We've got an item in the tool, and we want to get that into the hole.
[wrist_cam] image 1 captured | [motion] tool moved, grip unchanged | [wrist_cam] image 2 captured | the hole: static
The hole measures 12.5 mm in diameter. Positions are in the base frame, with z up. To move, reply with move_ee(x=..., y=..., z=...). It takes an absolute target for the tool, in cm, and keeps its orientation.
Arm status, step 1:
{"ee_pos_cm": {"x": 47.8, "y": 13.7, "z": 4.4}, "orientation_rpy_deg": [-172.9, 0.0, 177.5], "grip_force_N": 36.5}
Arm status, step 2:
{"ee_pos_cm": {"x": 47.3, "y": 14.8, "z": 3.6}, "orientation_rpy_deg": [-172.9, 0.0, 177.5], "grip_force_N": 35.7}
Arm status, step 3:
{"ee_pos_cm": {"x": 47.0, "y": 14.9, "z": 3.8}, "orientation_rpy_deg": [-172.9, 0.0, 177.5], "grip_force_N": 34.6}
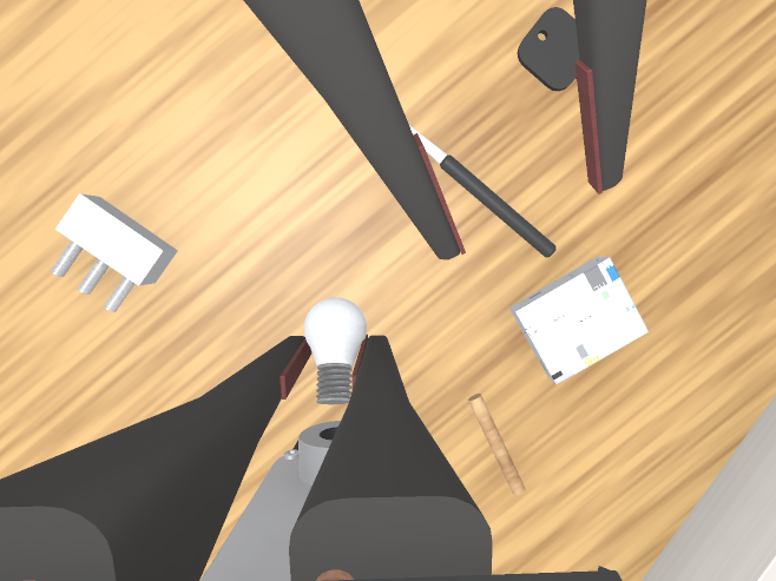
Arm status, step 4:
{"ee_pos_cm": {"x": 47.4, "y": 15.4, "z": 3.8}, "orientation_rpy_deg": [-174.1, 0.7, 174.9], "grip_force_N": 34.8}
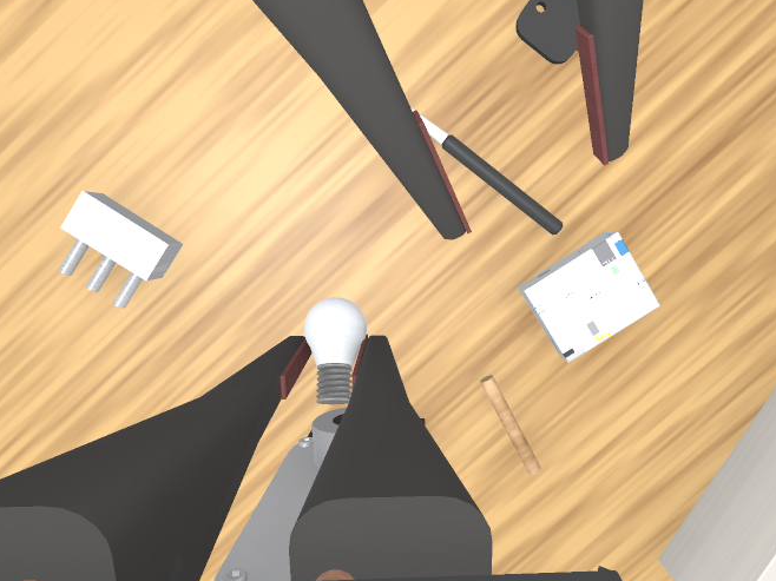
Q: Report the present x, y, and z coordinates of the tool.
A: {"x": 47.4, "y": 15.4, "z": 3.8}

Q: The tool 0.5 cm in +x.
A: move_ee(x=47.9, y=15.4, z=3.8)

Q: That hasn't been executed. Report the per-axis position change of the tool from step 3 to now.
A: {"x": 0.4, "y": 0.5, "z": 0.0}
